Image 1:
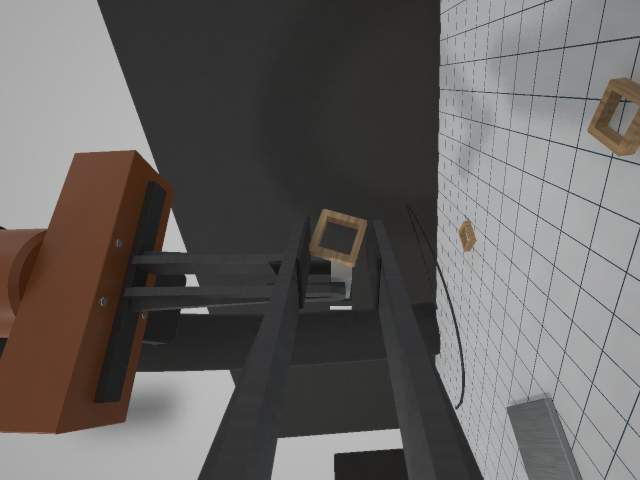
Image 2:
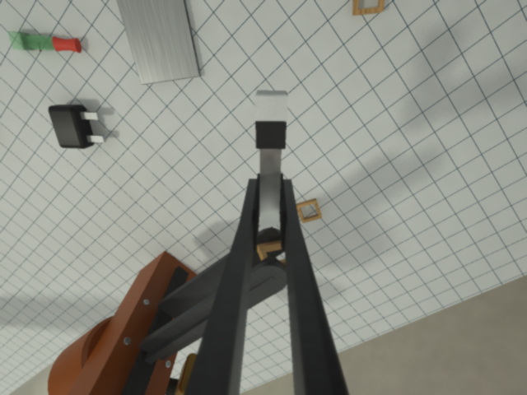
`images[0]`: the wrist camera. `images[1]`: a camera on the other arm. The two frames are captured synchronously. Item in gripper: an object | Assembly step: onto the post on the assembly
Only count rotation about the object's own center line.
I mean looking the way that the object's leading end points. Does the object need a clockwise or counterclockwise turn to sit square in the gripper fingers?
counterclockwise

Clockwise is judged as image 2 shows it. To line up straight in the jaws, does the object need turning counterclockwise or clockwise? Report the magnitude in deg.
17.7° clockwise
